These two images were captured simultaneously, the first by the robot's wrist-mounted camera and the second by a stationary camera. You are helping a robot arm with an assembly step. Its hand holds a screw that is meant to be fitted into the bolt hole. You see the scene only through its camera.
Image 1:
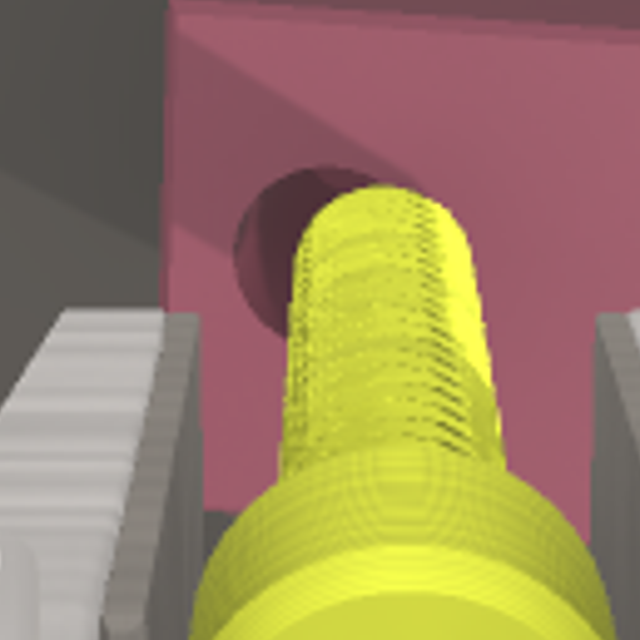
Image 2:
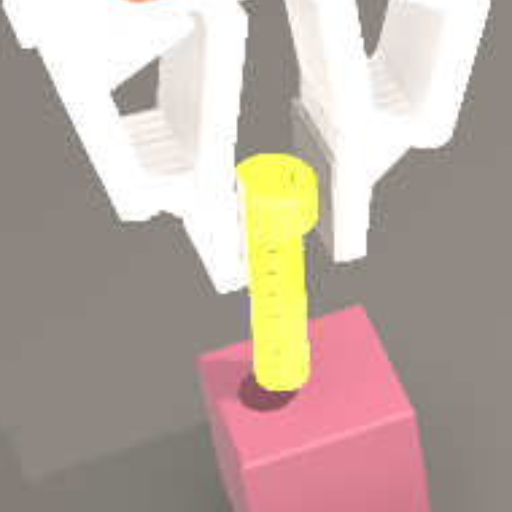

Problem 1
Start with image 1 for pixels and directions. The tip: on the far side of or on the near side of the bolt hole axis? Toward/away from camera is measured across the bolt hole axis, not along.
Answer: Near side

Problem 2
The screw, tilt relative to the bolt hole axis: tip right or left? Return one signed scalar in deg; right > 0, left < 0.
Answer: -6

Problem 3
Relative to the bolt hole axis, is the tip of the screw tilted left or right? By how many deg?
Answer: 6° left
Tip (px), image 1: (382, 267)
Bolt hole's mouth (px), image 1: (329, 260)
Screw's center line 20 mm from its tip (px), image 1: (389, 403)
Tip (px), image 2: (282, 374)
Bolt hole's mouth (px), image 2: (268, 389)
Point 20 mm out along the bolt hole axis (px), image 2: (254, 320)
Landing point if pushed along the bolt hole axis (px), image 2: (283, 381)
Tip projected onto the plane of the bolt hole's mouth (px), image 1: (385, 254)
